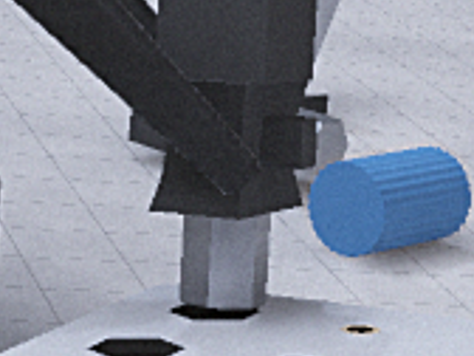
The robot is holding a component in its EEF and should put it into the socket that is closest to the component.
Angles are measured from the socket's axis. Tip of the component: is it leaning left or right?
Left.
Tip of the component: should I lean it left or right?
Right.
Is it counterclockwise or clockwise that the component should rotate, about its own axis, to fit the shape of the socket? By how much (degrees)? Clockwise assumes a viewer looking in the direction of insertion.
6 degrees clockwise
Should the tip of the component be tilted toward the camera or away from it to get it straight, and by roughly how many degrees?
Away from the camera, 6°
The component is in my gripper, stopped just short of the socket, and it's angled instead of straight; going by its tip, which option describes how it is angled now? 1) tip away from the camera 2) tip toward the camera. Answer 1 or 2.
2
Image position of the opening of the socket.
(214, 310)
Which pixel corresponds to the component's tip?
(222, 303)
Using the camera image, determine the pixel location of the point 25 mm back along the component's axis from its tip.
(230, 154)
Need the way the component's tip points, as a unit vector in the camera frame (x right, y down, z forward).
[-0.05, 1.00, 0.02]
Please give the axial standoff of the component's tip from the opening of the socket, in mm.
1
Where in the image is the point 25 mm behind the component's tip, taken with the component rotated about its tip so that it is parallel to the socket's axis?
(222, 156)
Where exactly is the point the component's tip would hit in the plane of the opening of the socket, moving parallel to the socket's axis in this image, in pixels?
(222, 309)
